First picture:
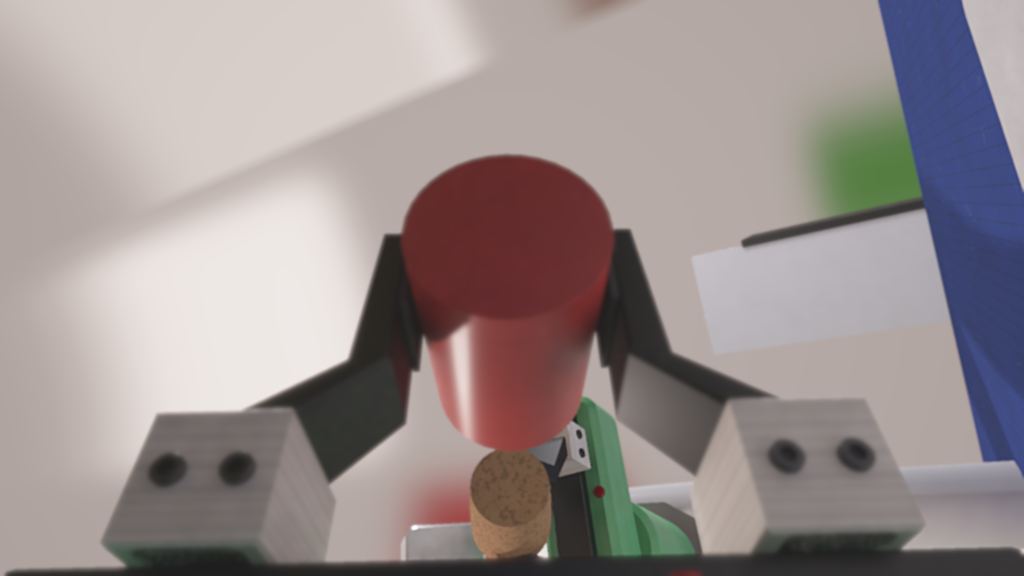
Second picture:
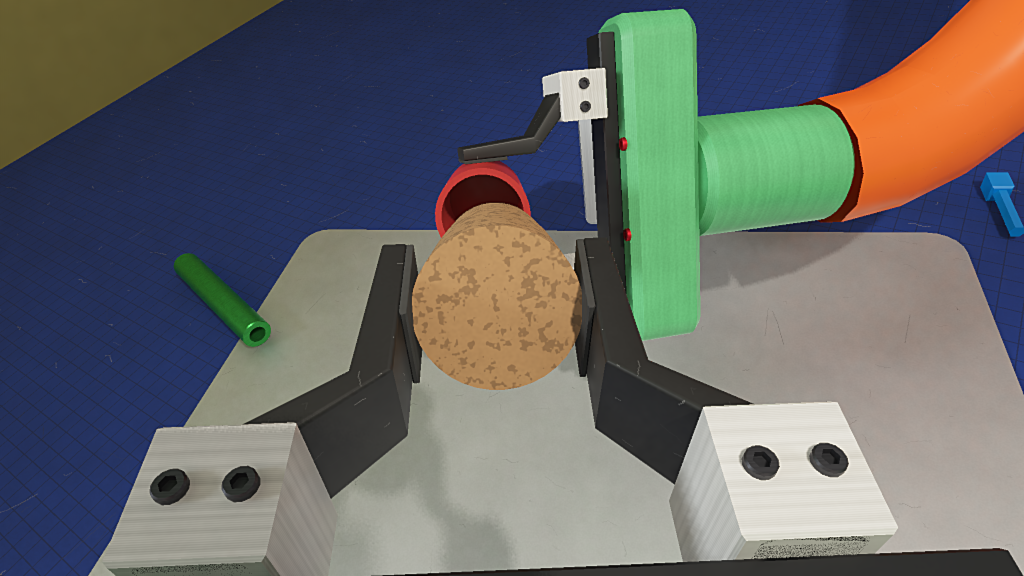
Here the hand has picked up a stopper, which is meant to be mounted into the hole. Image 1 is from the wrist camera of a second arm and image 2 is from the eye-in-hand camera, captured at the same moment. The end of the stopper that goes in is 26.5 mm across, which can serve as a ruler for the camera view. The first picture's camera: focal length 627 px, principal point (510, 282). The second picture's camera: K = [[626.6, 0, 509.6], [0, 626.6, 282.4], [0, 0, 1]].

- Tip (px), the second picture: (495, 253)
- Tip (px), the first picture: (509, 485)
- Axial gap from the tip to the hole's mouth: 6.38 cm
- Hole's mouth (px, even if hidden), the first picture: (510, 380)
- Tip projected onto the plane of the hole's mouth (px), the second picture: (494, 212)
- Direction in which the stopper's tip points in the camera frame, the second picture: [-0.03, -0.26, 0.97]
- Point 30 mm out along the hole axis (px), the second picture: (481, 232)
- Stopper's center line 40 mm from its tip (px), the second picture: (497, 303)
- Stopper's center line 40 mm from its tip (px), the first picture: (510, 519)
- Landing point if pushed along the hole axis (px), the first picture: (506, 396)
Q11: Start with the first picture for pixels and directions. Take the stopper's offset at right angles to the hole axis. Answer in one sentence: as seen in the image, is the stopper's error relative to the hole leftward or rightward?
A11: Its error is leftward.
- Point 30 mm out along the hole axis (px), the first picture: (511, 431)
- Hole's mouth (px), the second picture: (482, 216)
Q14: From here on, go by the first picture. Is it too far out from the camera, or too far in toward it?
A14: Too far in toward the camera, 3.8 mm.
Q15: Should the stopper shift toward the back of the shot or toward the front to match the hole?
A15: Toward the back
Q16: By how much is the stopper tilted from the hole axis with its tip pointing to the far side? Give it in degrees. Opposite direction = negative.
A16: 0.0
